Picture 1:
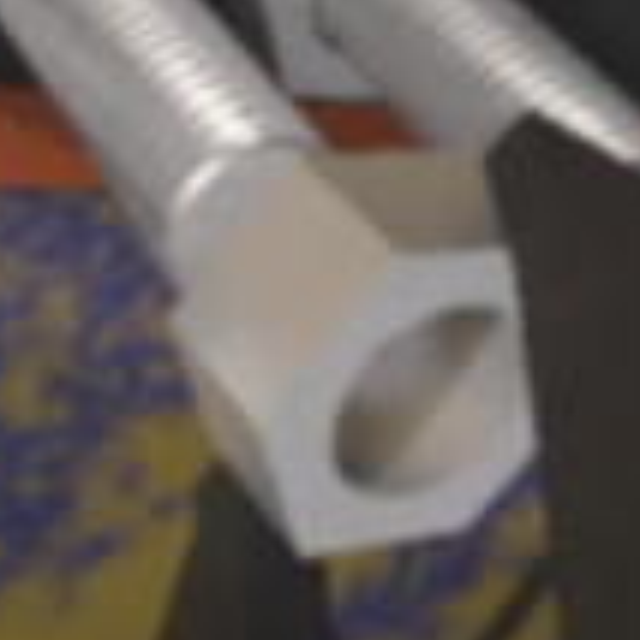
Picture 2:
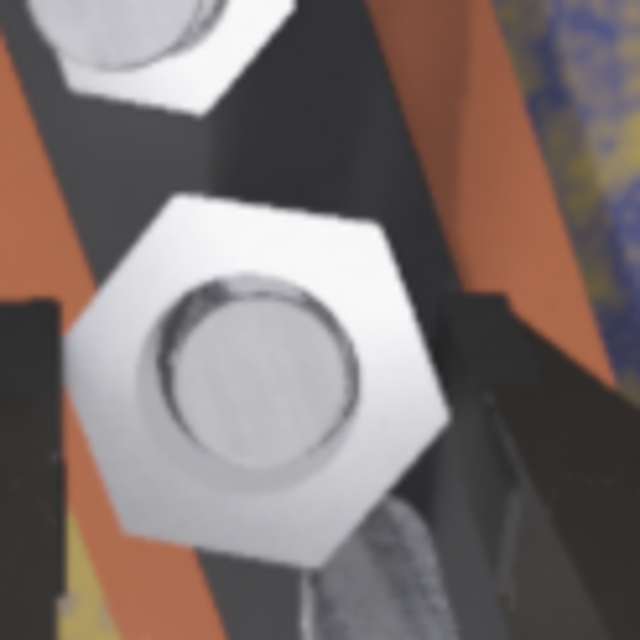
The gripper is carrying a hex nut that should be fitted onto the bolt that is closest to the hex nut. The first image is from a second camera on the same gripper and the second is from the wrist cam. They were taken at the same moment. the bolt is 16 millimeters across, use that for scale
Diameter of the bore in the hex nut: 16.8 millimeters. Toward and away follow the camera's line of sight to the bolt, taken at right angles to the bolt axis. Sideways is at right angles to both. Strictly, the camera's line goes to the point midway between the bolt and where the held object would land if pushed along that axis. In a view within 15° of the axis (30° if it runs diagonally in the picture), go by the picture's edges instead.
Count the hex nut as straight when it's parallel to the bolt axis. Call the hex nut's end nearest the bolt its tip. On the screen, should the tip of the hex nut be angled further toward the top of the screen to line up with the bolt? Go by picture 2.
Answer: Yes
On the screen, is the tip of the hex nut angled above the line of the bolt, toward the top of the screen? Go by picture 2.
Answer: No
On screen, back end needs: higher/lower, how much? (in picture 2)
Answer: Lower, 5°
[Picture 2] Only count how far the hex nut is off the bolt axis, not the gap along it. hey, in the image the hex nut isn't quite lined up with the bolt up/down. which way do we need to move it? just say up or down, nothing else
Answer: down
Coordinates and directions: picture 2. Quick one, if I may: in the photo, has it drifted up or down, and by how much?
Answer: Up, 3 mm
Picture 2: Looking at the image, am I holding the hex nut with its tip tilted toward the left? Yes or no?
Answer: No
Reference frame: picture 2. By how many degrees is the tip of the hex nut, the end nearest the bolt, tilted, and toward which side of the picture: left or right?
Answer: 3° to the right
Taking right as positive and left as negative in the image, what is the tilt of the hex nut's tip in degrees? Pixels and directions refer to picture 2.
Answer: 3°
